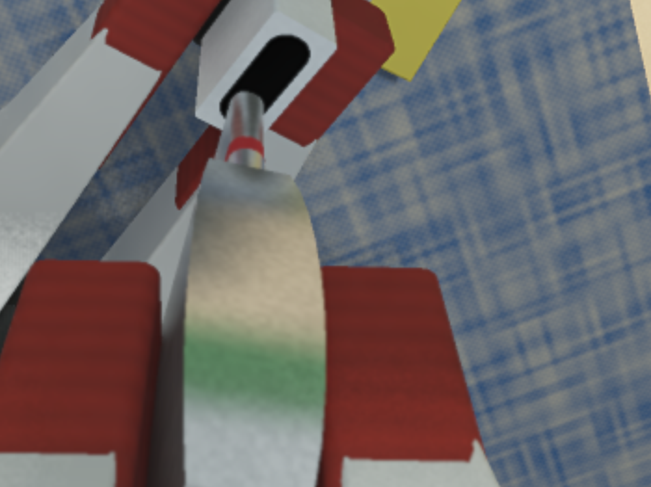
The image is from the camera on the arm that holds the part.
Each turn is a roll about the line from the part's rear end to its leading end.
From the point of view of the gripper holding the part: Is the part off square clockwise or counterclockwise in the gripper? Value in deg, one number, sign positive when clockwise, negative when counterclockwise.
13

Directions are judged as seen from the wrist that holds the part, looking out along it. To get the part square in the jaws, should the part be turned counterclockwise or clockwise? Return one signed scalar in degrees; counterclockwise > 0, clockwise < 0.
13

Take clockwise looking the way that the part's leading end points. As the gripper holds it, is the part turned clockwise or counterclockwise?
Clockwise
